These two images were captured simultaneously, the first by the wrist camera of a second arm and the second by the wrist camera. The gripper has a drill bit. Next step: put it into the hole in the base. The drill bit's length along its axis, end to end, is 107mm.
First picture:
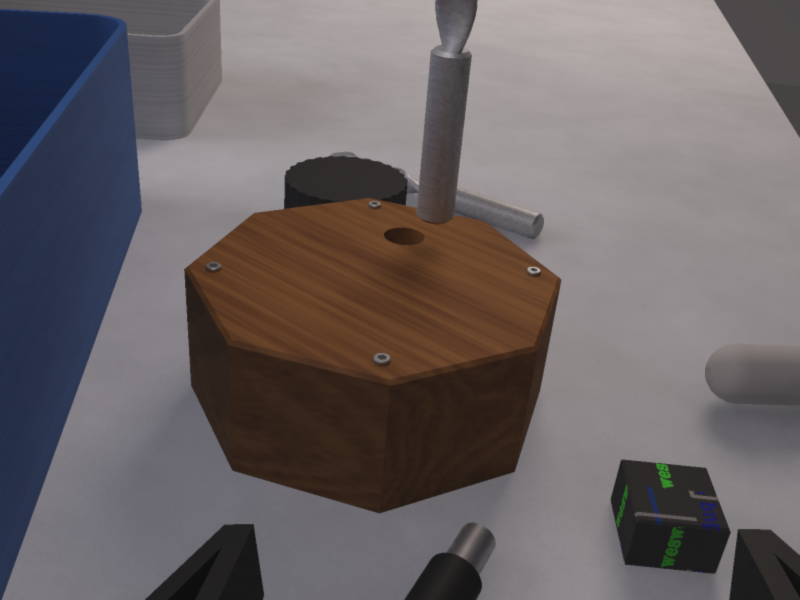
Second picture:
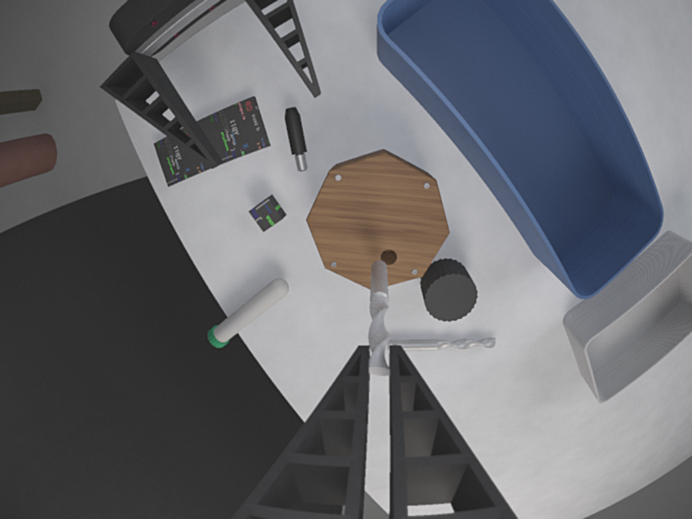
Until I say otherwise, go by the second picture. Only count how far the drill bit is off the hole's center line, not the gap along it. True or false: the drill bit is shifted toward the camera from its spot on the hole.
False
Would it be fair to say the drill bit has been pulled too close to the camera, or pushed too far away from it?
pushed
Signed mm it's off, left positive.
7.3 mm
